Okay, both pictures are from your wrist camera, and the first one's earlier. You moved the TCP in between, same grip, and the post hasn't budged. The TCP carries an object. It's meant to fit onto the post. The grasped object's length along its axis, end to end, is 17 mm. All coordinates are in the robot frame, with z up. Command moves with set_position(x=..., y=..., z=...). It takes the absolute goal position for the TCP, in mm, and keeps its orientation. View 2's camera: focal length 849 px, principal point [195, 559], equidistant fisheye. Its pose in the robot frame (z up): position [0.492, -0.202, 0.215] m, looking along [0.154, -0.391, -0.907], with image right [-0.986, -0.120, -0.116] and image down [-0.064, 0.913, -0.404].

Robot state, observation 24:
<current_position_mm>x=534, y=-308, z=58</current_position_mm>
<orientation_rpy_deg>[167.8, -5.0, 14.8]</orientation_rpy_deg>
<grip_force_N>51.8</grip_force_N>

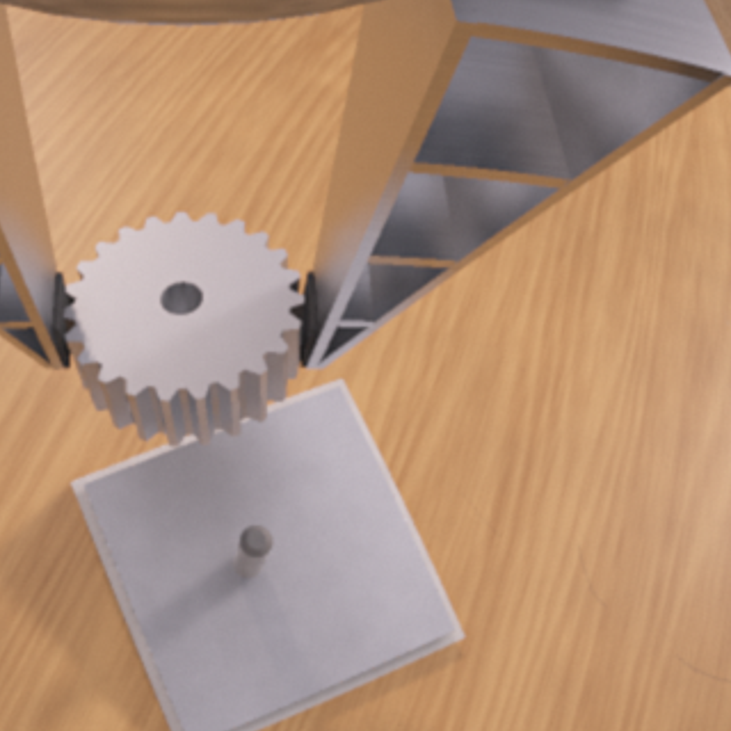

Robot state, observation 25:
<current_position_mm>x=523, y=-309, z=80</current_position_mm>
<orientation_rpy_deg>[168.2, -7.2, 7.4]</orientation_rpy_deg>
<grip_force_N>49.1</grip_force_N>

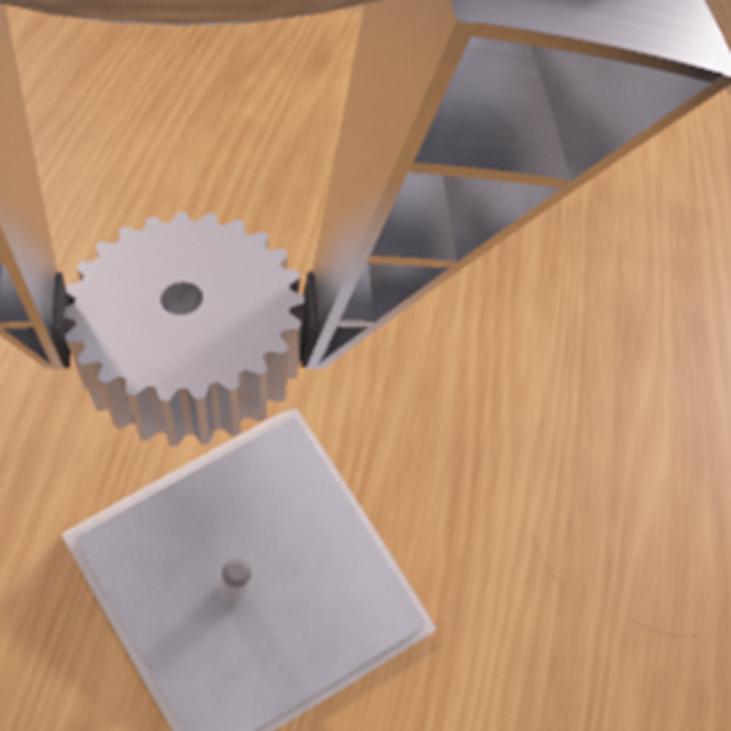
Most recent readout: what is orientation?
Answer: [168.2, -7.2, 7.4]
